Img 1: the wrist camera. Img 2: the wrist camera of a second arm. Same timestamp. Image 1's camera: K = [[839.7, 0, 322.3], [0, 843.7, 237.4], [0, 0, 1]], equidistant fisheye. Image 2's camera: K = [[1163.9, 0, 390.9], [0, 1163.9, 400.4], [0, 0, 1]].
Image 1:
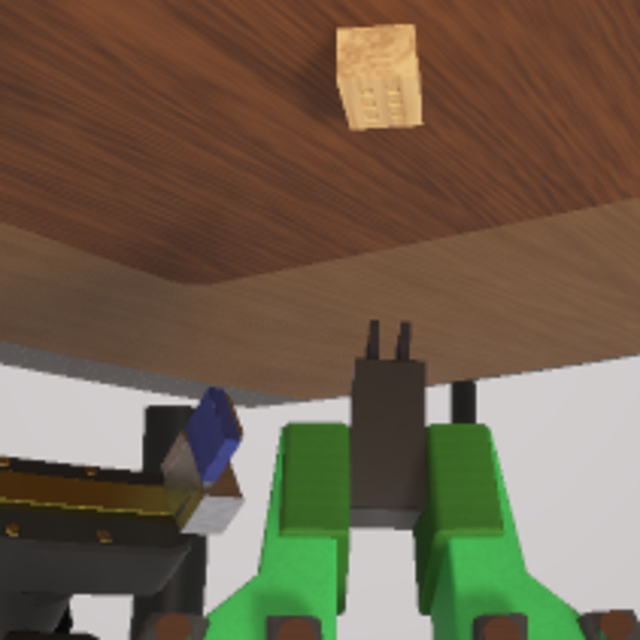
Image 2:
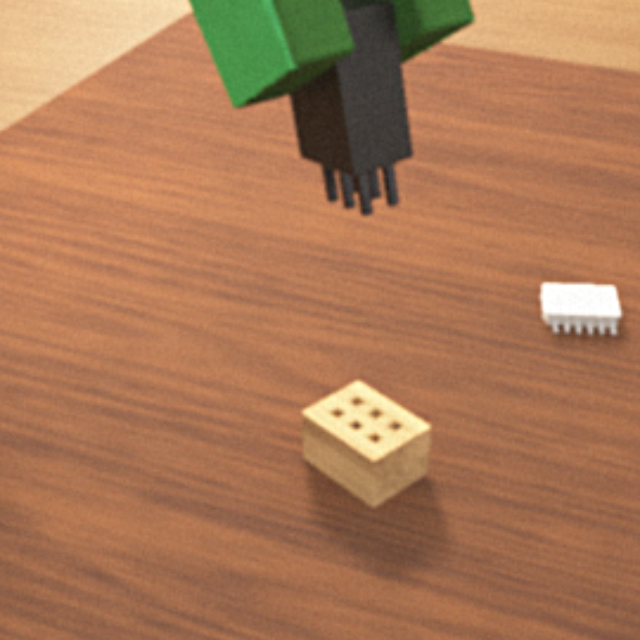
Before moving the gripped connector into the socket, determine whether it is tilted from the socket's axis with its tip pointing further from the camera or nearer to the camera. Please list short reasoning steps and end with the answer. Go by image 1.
If it were straight, the gripped connector would be seen about 78° from end-on
It's seen about 66° from end-on
Its back end leans 78 - 66 = 12° nearer to the camera, so its tip points further from the camera
Final answer: Further
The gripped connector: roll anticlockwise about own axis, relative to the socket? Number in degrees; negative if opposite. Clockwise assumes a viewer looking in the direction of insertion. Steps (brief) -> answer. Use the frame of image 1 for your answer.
Across its tip, its midline runs from [367, 334] to [406, 336]
Matched to the socket, that would run from [367, 336] to [406, 335]
So it's rolled about 9° clockwise
Final answer: -9
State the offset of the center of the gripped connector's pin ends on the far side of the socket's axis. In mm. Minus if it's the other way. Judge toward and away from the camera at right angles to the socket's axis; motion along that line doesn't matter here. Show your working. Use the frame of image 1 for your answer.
Image 1: tip at [387, 335], socket at [381, 104]
Image 2: tip at [362, 202], socket at [365, 419]
Let g be the gap along the axis, d the offset away from image 1's camera, and s the offset to the right in image 1
s ≈ -0.1 mm
In image 1 it looks 38.4 mm out along the axis: 0.88 g + 0.47 d = 38.4
In image 2 it looks 35.2 mm out along the axis: 0.79 g - 0.48 d + 0.39 s = 35.2
Solving: g = 44.1 mm, d = -0.8 mm
Final answer: -0.8
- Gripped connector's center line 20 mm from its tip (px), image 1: [384, 450]
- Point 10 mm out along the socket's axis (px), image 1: [383, 152]
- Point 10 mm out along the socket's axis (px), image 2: [366, 375]
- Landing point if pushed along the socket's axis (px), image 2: [361, 416]
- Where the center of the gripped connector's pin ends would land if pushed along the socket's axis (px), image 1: [381, 101]
